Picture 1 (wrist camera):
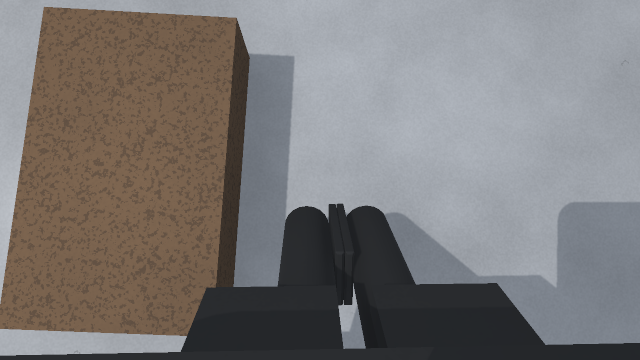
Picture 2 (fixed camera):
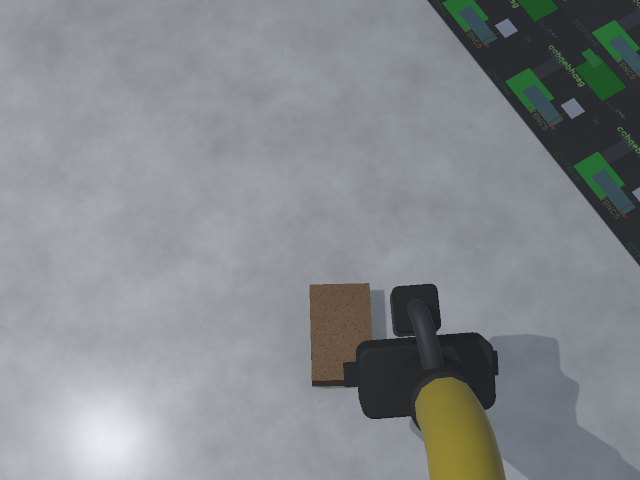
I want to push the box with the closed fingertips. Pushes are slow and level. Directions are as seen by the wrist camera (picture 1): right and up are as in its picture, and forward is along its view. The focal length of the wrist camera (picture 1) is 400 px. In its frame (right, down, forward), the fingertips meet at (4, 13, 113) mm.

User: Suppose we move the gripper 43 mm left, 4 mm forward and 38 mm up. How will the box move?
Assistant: It slides, and turns counterclockwise by about 25° (seen from above).
